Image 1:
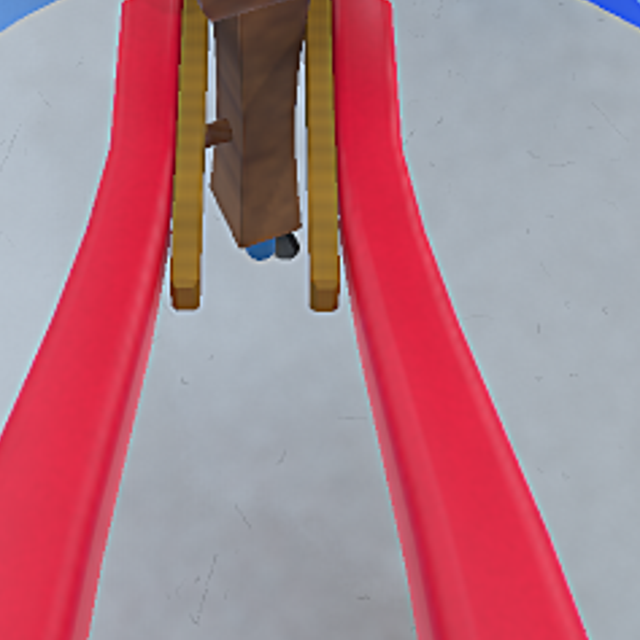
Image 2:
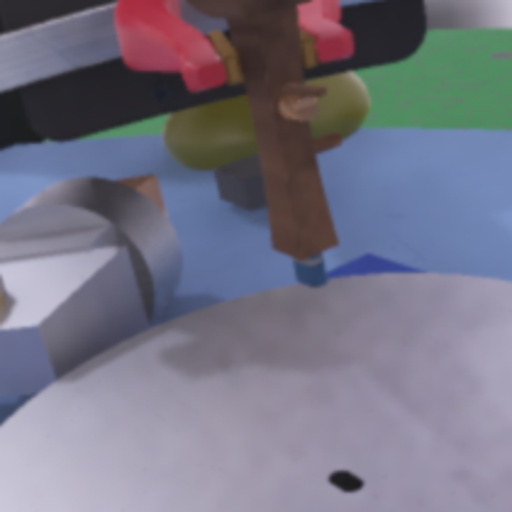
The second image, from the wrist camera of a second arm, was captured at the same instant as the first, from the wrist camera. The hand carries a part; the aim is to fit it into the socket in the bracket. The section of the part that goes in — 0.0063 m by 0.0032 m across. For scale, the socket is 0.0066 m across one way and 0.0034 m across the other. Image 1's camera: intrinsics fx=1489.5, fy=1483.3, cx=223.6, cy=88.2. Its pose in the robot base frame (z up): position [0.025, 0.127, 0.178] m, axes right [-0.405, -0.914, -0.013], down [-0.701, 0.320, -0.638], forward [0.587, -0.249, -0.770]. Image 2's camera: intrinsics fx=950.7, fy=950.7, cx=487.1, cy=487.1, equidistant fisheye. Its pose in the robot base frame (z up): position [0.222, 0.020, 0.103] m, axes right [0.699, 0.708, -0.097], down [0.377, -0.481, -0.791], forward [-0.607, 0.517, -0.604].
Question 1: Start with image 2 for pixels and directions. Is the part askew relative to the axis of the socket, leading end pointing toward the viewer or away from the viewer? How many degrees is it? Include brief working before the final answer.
Leading end at (312, 281)
30 mm back along its center line: (275, 92)
If it were straight, that would be at (275, 92)
The difference has a component of 0.0 px away from the viewer
At about 1.39 px/mm, that's 0.0 / 1.39 = 0.0 mm
Its back end leans asin(0.0 / 30) = 0° that way
Answer: 0°
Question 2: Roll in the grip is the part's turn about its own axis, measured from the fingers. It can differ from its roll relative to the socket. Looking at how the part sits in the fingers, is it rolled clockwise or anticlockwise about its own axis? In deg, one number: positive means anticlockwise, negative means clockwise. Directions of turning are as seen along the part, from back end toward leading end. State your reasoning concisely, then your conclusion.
Across its leading end, its midline runs from (303, 284) to (320, 277)
Square in the fingers, that would run from (302, 283) to (322, 278)
So it's rolled about 23° anticlockwise
Answer: 23
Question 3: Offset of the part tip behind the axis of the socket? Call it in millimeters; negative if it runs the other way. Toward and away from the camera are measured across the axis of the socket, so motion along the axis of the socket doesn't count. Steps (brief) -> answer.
Image 2: leading end at (312, 281), socket at (345, 481)
Image 1: leading end at (255, 237), socket at (279, 238)
Let g be the gap along the axis, d the offset away from image 2's camera, and s the offset to the right in image 2
s ≈ 1.5 mm
In image 2 it looks 30.9 mm out along the axis: 0.82 g + 0.58 d = 30.9
In image 1 it looks 0.0 mm out along the axis: 0.56 g - 0.83 d + 0.05 s = 0.0
Solving: g = 25.5 mm, d = 17.3 mm
Answer: 17.3
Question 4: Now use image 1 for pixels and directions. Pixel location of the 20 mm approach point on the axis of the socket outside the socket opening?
(282, 142)
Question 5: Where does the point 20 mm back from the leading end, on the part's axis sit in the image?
(255, 121)
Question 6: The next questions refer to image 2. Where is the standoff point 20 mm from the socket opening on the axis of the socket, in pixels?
(320, 367)
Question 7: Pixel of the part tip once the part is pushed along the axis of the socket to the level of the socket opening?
(341, 420)
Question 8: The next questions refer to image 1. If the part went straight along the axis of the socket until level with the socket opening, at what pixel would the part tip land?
(254, 356)
